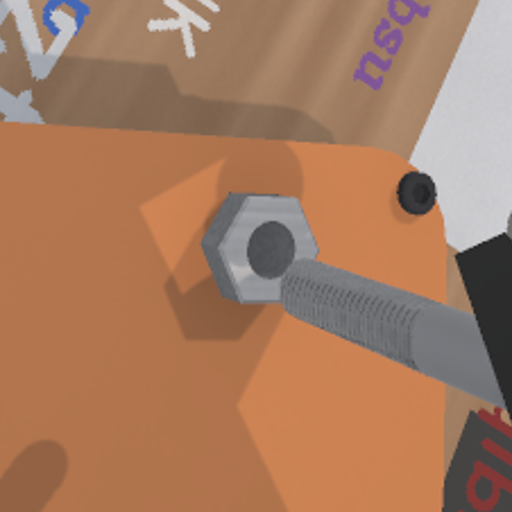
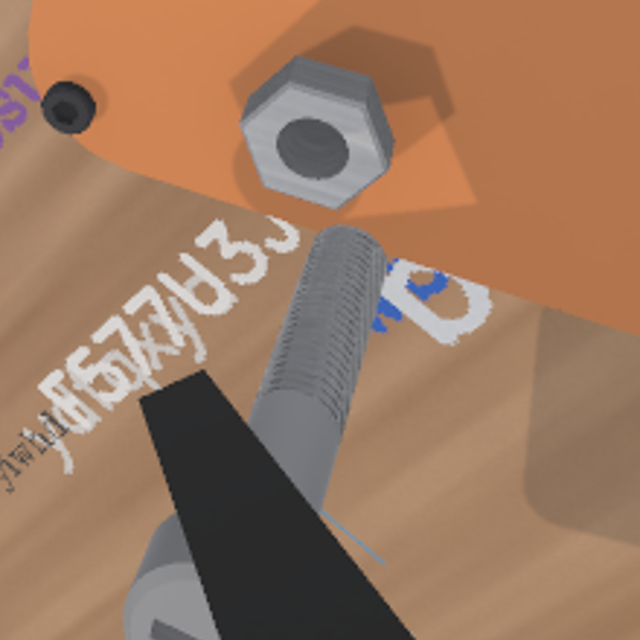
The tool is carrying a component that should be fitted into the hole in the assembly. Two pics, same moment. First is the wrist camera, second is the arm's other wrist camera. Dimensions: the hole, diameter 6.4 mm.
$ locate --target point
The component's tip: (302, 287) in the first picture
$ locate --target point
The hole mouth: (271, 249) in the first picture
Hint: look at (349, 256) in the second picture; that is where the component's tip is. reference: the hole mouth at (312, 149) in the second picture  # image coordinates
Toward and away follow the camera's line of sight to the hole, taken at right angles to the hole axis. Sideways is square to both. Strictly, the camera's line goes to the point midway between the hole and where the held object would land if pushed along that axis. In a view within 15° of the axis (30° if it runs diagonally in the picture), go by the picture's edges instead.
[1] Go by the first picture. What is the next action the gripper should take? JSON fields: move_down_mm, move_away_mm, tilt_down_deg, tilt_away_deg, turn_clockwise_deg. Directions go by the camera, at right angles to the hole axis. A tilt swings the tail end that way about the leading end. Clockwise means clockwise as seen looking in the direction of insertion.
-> {"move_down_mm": -2.8, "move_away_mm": 4.3, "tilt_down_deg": -2, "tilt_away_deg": -4, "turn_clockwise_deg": 0}
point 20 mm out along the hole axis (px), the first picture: (362, 273)
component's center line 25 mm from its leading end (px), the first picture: (463, 350)
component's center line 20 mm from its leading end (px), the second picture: (299, 412)
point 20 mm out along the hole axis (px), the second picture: (277, 282)
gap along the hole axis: 1.62 cm
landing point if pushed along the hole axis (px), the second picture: (370, 148)
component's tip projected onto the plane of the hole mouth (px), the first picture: (233, 266)

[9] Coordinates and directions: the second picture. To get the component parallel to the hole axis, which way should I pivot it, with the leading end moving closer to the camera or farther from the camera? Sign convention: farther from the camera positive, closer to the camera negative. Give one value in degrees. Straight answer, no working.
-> -3

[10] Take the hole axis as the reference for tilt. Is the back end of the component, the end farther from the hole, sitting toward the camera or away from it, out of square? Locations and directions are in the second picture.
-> Toward the camera
